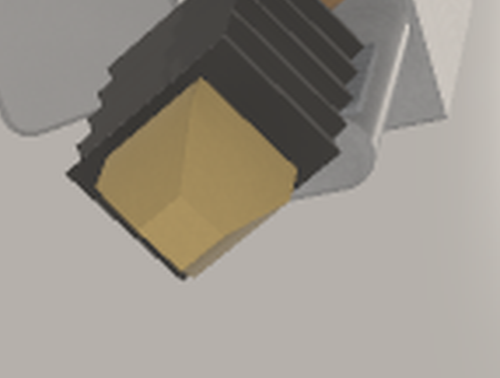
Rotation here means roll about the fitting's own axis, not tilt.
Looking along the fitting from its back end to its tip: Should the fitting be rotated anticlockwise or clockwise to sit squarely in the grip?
anticlockwise
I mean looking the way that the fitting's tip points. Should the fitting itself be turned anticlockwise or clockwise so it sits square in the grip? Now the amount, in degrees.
28° anticlockwise
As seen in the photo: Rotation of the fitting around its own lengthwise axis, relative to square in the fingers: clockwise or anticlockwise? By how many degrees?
28° anticlockwise
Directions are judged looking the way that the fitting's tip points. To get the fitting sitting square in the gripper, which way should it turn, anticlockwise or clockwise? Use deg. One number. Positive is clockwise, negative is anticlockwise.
-28
